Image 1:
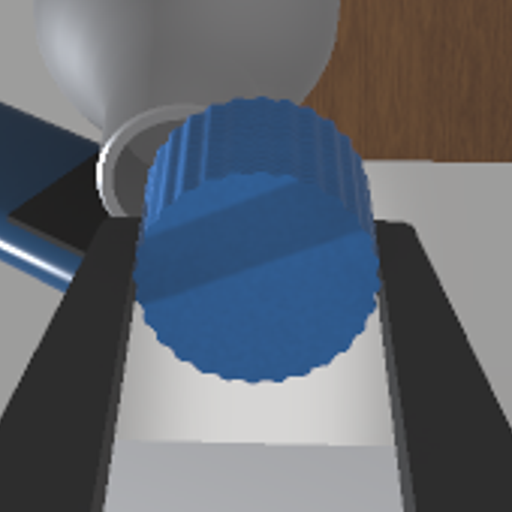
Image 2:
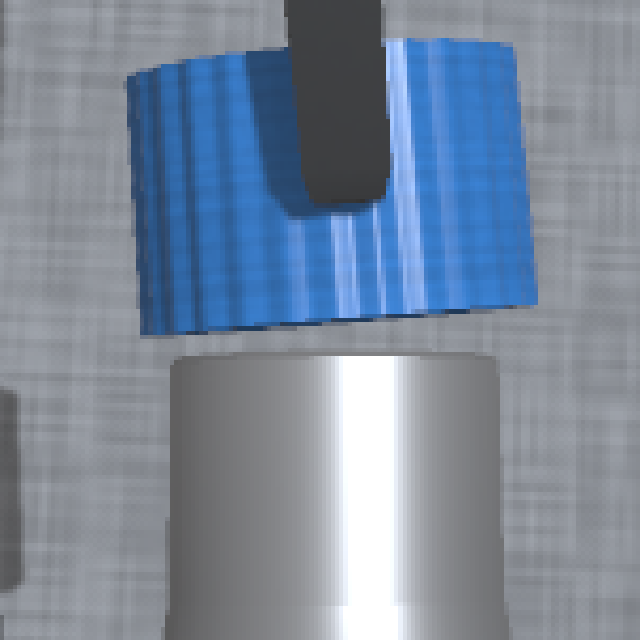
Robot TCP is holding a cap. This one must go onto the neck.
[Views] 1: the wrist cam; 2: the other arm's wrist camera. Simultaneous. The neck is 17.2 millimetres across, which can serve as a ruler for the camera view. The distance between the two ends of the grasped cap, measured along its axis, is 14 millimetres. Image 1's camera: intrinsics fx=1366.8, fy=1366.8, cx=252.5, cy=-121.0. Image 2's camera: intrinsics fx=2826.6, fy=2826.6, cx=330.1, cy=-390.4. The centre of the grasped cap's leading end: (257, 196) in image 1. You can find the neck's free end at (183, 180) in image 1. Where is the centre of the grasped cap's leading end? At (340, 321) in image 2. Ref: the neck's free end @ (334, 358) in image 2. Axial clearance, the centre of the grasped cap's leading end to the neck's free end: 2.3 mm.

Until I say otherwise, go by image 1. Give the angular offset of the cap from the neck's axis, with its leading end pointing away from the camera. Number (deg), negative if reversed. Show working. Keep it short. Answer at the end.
Leading end at (257, 196)
10 mm back along its center line: (257, 254)
If it were straight, that would be at (261, 261)
The difference has a component of 6.3 px toward the camera
At about 8.99 px/mm, that's 6.3 / 8.99 = 0.7 mm
Its back end leans asin(0.7 / 10) = 4° that way, so its leading end points away from the camera
Answer: +4

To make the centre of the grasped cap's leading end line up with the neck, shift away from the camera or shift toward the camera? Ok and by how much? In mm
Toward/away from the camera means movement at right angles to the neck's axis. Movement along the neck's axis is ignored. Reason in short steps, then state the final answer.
Image 1: leading end at (257, 196), neck at (183, 180)
Image 2: leading end at (340, 321), neck at (334, 358)
Let g be the gap along the axis, d the offset away from image 1's camera, and s the offset to the right in image 1
s ≈ 7.3 mm
In image 1 it looks 1.5 mm out along the axis: 0.57 g + 0.82 d - 0.04 s = 1.5
In image 2 it looks 2.0 mm out along the axis: 1.0 g - 0.05 s = 2.0
Solving: g = 2.4 mm, d = 0.5 mm
Answer: Toward, 0.5 mm

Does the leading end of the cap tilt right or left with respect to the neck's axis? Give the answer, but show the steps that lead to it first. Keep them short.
Leading end at (257, 196)
10 mm back along its center line: (257, 254)
If it were straight, that would be at (261, 261)
The difference has a component of 4.8 px left
At about 10.94 px/mm, that's 4.8 / 10.94 = 0.4 mm
Its back end leans asin(0.4 / 10) = 2° that way, so its leading end points right
Answer: Right
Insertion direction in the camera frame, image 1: [-0.03, -0.38, 0.93]
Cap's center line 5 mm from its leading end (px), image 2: (332, 228)
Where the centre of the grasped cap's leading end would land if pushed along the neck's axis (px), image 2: (340, 364)
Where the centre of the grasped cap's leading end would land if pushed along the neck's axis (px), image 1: (256, 182)

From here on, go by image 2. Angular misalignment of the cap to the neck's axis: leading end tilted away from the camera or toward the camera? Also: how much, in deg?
Away, 3°
